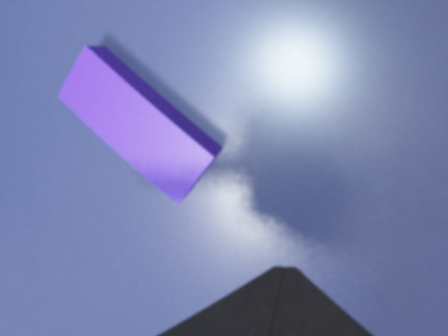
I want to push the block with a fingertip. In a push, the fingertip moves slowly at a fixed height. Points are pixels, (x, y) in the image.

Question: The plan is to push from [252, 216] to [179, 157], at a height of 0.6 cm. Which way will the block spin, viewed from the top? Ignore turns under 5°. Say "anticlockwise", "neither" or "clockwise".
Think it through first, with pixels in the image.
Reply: In the image, it goes mostly left.
The center of mass is at [136, 121].
The push's line passes through the center of mass.
Pushing left, through the center of mass, slides it with almost no turn.
Answer: neither
